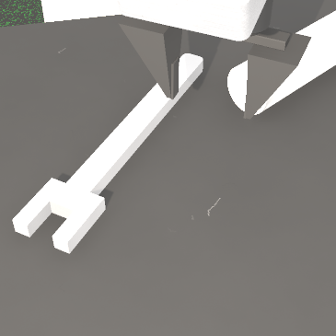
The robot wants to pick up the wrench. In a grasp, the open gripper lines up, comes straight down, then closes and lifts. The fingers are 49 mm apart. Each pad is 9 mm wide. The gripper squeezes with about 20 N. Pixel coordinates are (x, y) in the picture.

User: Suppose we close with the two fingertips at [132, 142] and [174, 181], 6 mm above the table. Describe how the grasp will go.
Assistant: A finger hits the wrench on the way in.
